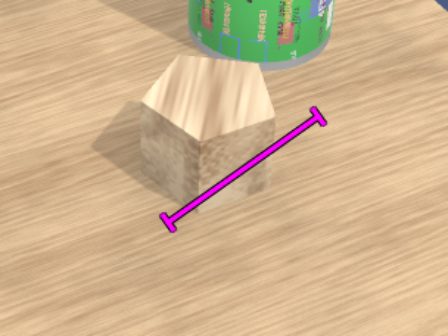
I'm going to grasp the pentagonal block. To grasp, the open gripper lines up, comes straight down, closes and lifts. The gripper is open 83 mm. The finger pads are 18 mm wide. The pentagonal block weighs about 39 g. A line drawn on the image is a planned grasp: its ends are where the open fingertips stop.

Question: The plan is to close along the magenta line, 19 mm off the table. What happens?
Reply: It's held firmly, and lifts cleanly.
